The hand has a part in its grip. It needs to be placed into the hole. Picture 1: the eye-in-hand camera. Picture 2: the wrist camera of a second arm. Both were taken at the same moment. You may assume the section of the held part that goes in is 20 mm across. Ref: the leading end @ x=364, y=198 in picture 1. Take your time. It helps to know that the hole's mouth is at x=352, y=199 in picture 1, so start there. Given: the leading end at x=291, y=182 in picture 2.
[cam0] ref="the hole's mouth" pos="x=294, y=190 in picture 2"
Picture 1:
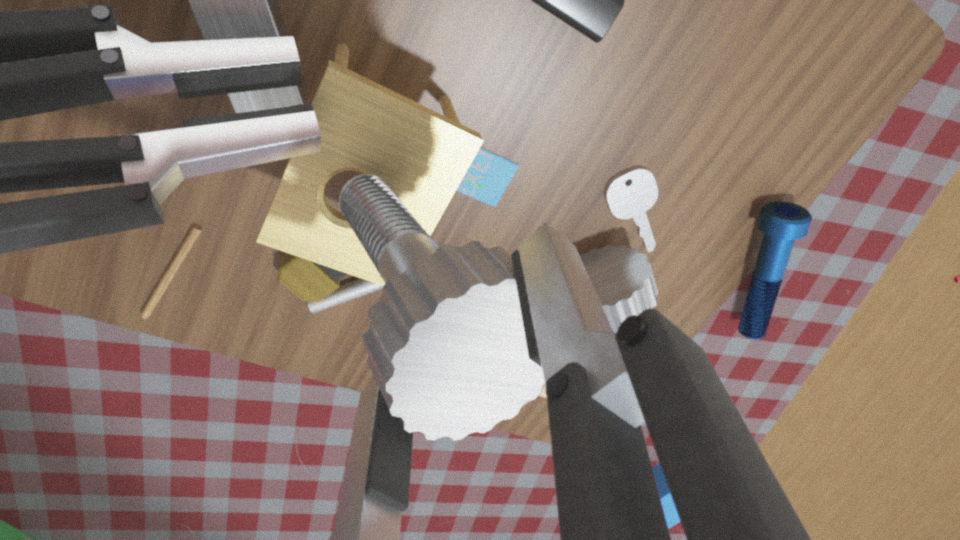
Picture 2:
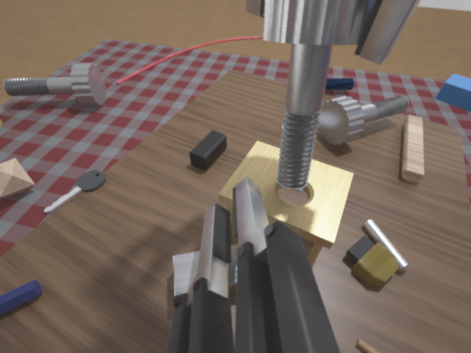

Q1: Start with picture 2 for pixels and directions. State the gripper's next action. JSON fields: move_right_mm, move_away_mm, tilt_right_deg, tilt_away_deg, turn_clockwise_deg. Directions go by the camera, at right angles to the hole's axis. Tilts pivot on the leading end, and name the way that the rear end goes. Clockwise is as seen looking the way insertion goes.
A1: {"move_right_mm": 2.9, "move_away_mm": -3.9, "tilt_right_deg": 6, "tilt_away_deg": -15, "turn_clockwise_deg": 0}
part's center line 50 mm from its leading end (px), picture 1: x=411, y=265
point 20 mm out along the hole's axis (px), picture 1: x=351, y=224
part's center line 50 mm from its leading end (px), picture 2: x=303, y=104
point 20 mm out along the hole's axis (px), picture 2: x=300, y=168
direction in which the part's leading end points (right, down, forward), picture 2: [-0.02, 0.85, 0.52]
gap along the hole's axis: 0.0026 m
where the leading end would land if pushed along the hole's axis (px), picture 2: x=291, y=184
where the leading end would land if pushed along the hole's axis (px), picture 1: x=364, y=194
